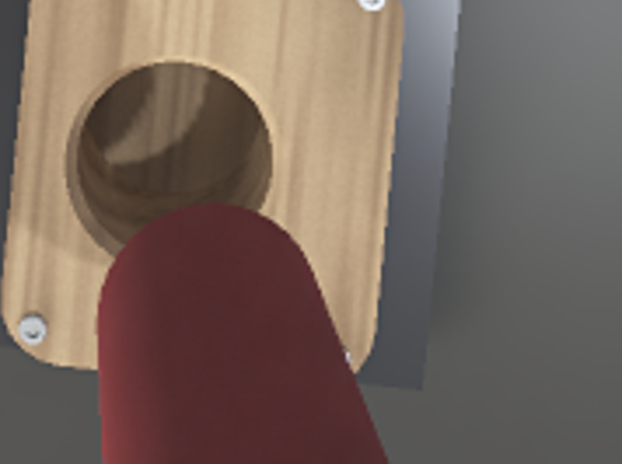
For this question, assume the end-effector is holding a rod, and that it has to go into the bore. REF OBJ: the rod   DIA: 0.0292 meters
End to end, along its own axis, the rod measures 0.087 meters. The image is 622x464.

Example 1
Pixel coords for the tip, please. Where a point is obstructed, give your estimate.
(207, 309)
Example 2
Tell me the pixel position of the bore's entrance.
(174, 165)
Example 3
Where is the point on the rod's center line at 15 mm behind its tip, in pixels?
(222, 379)
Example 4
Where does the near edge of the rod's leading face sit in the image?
(204, 209)
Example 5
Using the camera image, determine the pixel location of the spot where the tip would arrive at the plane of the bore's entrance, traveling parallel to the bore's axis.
(202, 212)
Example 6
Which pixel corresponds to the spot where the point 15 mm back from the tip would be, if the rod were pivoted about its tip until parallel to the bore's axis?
(211, 380)
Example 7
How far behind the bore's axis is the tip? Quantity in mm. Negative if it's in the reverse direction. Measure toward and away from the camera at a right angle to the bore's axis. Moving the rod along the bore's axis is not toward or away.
+7.4
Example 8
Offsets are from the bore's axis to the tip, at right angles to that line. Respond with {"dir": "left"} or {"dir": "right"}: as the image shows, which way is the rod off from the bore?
{"dir": "right"}
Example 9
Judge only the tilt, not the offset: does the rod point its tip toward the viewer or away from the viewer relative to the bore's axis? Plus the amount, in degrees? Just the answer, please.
0 degrees
